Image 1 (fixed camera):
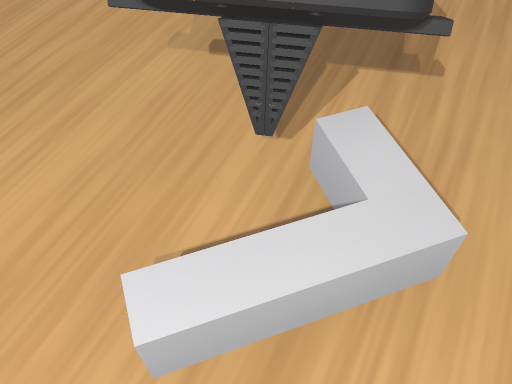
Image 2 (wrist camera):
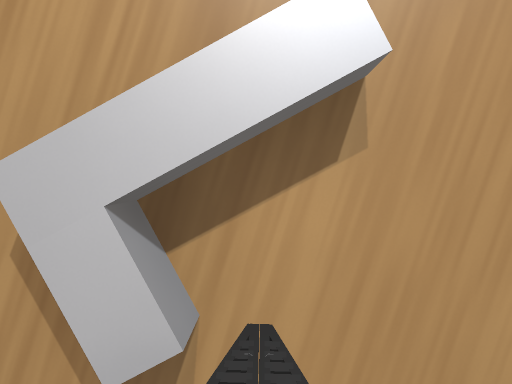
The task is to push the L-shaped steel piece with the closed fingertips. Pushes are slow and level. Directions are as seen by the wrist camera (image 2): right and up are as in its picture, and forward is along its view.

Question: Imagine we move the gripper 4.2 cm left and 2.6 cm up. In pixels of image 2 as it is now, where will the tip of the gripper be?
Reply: [122, 252]

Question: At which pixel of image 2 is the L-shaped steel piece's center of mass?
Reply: [173, 166]

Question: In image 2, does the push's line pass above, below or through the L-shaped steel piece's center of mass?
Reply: Below it

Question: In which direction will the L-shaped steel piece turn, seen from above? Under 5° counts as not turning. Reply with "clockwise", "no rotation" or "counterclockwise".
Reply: clockwise
